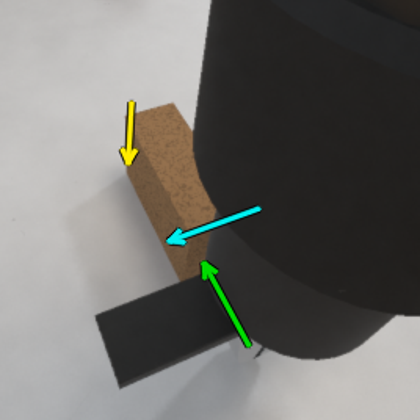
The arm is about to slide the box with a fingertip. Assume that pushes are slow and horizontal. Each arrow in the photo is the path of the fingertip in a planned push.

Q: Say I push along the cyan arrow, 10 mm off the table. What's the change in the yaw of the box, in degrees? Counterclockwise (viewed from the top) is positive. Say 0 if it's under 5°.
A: -51
